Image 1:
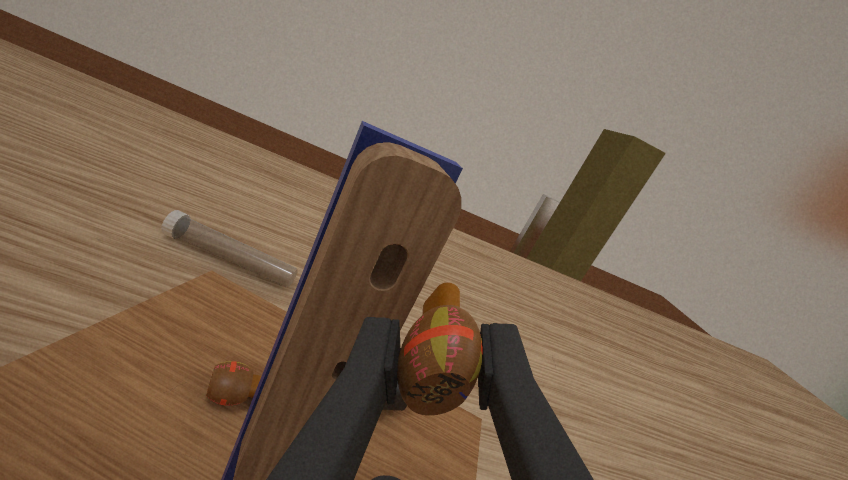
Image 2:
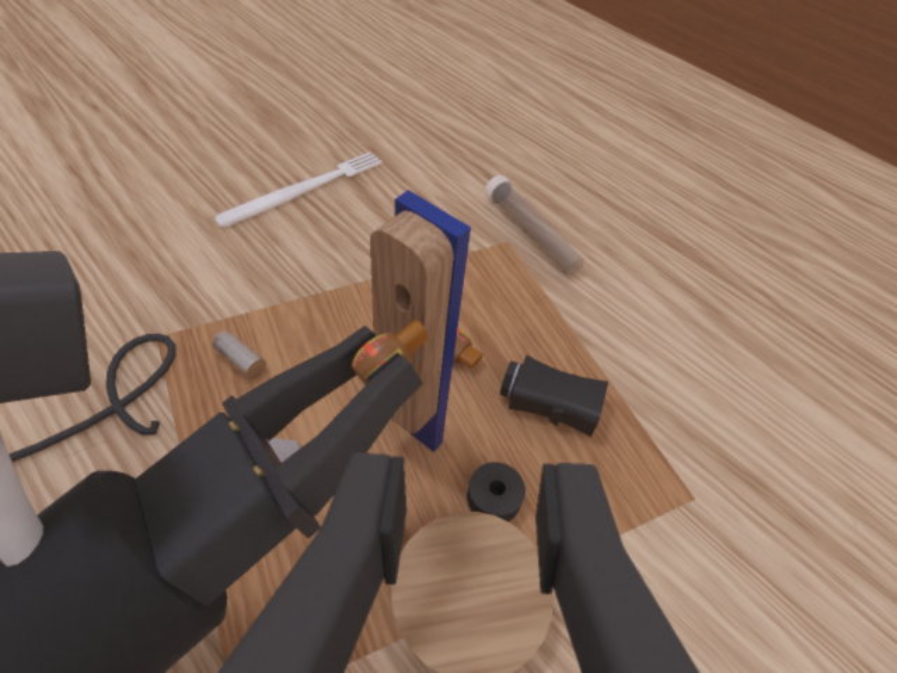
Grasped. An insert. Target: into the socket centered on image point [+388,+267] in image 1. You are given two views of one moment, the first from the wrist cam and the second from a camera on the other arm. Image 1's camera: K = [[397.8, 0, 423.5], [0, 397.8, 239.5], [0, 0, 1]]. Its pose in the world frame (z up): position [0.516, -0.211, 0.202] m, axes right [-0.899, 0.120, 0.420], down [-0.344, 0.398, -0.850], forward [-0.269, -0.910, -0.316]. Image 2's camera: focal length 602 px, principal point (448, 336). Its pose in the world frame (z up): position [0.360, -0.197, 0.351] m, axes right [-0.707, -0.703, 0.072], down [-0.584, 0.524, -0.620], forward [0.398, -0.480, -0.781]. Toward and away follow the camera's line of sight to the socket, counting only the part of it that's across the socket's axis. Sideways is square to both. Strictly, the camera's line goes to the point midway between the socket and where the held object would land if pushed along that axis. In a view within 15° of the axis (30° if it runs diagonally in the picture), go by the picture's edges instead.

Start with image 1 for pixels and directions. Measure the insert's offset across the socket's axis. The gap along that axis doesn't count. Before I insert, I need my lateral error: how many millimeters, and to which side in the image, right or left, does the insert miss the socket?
12.0 mm, right

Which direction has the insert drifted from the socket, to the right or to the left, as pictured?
It has drifted to the right.

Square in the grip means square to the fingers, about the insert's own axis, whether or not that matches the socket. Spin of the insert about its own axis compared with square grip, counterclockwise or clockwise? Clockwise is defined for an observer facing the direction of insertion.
Clockwise

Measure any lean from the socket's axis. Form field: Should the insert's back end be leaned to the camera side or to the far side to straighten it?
The back end should be leaned 6° to the camera side.

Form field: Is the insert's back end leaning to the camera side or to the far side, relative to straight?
The back end leans 6° to the far side.

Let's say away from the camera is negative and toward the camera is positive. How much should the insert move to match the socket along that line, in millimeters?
+12.5 mm

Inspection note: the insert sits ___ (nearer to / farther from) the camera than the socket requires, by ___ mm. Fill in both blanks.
Farther from, 12.5 mm

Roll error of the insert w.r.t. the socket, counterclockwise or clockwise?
Clockwise

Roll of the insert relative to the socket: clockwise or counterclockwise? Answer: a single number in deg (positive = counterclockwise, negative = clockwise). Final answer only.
-4

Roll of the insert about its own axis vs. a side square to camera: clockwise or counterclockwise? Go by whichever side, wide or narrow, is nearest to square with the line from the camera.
Clockwise
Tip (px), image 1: (441, 298)
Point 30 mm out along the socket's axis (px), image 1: (404, 329)
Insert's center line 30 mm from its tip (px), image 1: (437, 383)
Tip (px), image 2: (422, 329)
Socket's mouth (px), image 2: (402, 298)
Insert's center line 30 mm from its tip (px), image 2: (367, 374)
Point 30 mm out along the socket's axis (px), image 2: (354, 337)
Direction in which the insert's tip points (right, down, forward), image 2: [0.75, -0.63, 0.22]
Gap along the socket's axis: 6.6 mm
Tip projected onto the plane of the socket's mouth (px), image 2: (432, 321)
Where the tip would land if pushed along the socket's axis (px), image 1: (436, 286)

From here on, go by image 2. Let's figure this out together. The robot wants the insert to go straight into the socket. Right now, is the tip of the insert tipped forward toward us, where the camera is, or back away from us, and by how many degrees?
Forward toward us, 18 degrees.

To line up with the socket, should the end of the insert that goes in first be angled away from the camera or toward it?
away
